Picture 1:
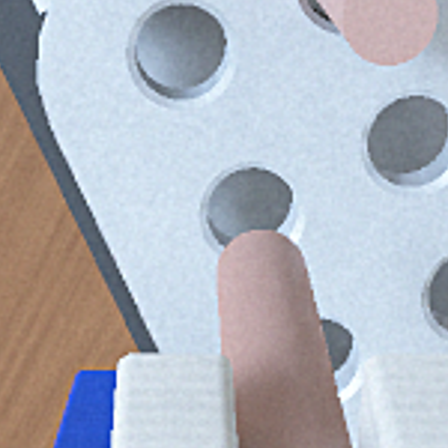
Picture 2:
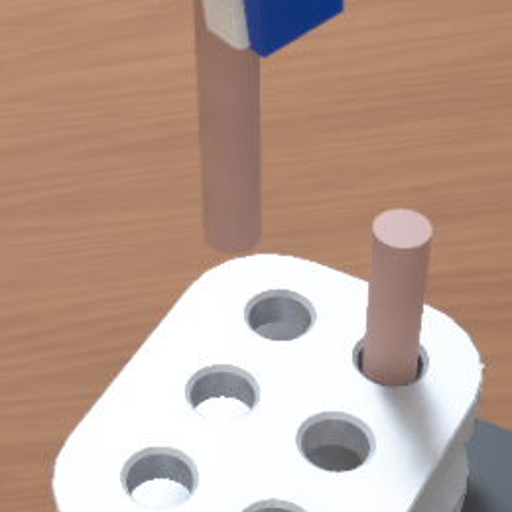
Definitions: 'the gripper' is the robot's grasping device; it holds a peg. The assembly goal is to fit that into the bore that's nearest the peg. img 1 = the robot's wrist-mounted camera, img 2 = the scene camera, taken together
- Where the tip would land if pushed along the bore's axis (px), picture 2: (233, 378)
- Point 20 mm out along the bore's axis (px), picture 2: (221, 307)
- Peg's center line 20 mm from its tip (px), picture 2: (229, 131)
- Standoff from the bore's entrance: 32.9 mm
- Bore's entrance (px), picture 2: (222, 392)
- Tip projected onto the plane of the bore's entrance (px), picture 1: (241, 186)
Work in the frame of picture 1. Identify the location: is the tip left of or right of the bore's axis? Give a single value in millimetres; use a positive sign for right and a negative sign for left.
-0.5
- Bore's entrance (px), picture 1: (252, 214)
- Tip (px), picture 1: (261, 273)
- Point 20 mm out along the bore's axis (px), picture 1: (265, 266)
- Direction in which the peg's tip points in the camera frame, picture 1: [0.00, -0.41, 0.91]
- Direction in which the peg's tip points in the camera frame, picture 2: [0.14, 0.76, 0.64]
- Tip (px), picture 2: (232, 234)
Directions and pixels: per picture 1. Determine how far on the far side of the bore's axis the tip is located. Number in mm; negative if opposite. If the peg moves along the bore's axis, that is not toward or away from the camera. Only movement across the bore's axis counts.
-3.6
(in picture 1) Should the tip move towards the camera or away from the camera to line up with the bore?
Away
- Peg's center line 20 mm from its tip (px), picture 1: (273, 346)
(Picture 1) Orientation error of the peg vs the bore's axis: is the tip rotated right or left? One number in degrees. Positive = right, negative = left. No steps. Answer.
1
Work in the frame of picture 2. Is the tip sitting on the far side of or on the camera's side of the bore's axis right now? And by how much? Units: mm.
3.1 mm to the far side
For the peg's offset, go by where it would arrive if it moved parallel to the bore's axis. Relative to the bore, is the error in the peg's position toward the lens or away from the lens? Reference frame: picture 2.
Away from the lens
